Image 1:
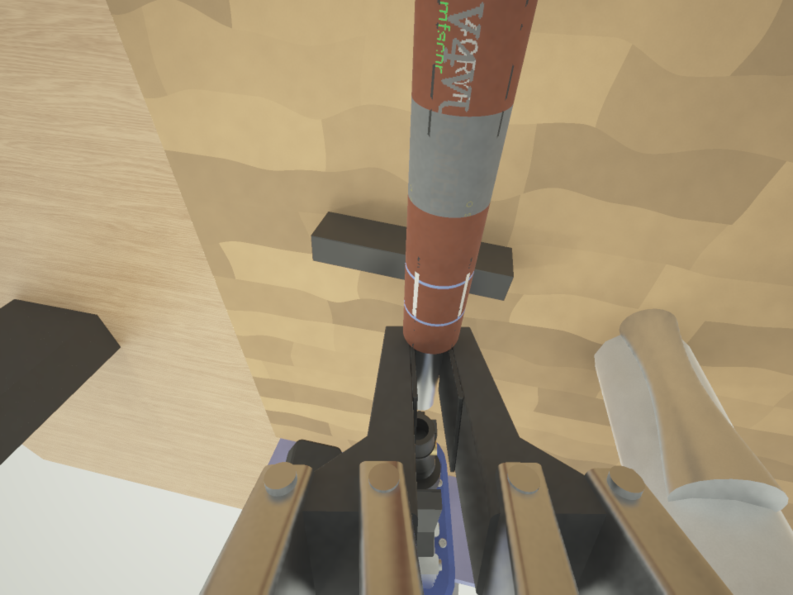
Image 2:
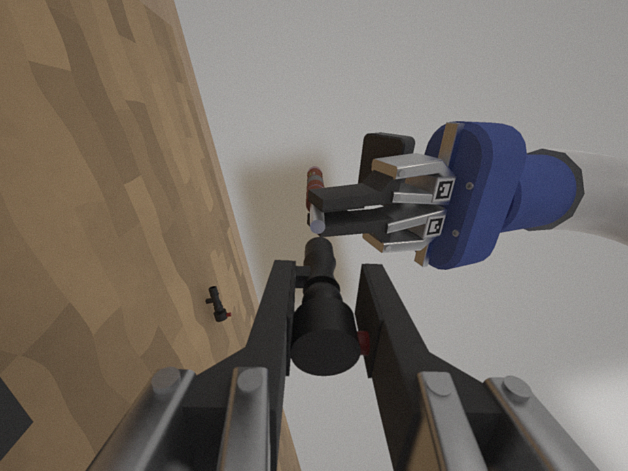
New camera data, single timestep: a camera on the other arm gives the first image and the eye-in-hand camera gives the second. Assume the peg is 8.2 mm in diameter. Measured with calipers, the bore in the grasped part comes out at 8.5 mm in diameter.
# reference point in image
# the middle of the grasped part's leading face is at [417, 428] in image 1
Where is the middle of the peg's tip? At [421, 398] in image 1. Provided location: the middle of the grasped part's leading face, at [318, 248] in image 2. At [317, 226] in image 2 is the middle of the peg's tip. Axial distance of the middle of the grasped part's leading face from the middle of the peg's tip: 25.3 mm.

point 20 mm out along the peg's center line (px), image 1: [418, 423]
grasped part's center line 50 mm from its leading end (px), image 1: [419, 470]
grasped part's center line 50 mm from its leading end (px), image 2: [324, 335]
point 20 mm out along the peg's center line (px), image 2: [318, 243]
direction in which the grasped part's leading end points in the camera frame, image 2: [-0.03, -0.49, 0.87]
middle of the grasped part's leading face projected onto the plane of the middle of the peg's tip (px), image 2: [317, 226]
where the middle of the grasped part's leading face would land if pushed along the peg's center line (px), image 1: [421, 398]
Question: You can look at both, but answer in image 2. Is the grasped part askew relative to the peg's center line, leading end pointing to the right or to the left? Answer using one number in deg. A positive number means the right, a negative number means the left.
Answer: 0
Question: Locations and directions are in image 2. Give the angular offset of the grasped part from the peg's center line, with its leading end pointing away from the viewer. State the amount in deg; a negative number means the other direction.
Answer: -4
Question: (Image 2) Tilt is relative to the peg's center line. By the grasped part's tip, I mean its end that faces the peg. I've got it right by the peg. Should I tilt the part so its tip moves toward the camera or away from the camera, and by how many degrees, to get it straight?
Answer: Tip away from the camera, 4°
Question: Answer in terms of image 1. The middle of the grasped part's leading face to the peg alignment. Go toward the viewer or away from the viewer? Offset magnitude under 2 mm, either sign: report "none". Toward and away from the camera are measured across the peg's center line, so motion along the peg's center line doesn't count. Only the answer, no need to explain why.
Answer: none
